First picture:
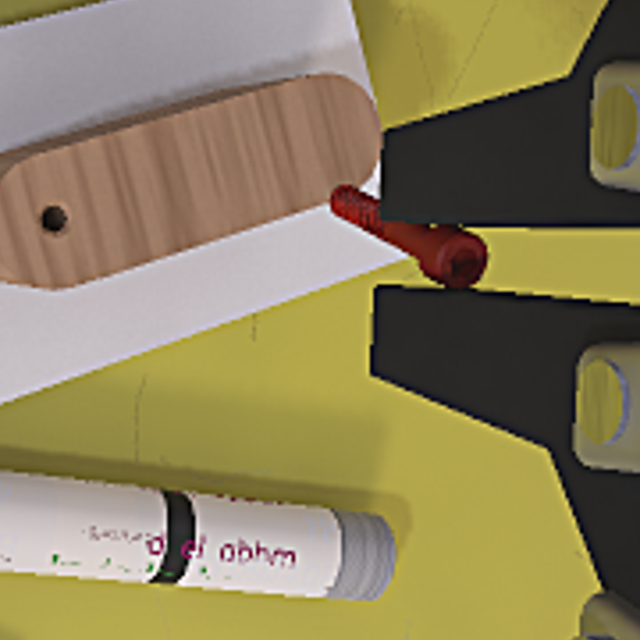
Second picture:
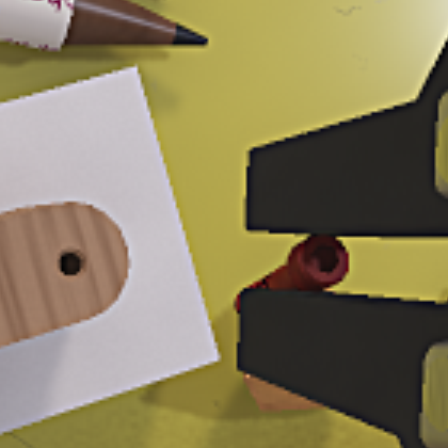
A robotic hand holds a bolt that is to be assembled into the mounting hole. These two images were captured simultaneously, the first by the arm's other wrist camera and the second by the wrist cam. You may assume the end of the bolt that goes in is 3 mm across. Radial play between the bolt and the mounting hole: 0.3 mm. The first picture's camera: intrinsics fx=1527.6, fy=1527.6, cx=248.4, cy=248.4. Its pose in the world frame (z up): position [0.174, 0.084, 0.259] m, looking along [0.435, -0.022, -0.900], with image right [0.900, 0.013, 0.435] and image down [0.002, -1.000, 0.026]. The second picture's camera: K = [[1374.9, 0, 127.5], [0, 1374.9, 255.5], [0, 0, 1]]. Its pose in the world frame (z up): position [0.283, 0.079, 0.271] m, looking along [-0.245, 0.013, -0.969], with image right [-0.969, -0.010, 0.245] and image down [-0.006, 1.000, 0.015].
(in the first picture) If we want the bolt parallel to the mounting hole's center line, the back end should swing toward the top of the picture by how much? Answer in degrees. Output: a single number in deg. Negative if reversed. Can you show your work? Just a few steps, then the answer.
Tip at (343, 200)
10 mm back along its center line: (401, 230)
If it were straight, that would be at (404, 199)
The difference has a component of 30.5 px toward the bottom of the picture
At about 12.4 px/mm, that's 30.5 / 12.4 = 2.5 mm
Its back end leans asin(2.5 / 10) = 14° that way, so its tip points toward the top of the picture
Answer: 14
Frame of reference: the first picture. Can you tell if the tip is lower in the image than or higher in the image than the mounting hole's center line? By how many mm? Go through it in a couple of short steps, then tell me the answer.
Tip at (343, 200), mounting hole at (55, 218)
Gap along the axis ≈ 79.9 mm
Pushed straight in, it lands at (49, 202)
Its miss has a component of 16.7 px toward the top of the picture
Scale that way ≈ 7.48 px/mm
Offset = 16.7 / 7.48 = 2.2 mm
Answer: higher, 2.2 mm
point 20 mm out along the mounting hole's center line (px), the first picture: (108, 220)
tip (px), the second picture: (248, 304)
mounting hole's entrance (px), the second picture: (71, 264)
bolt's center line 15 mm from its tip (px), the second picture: (305, 270)
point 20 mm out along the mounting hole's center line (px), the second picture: (100, 267)
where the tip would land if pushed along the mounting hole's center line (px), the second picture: (76, 278)
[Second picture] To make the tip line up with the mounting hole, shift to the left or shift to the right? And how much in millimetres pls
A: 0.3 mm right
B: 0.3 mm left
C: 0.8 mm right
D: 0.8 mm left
D
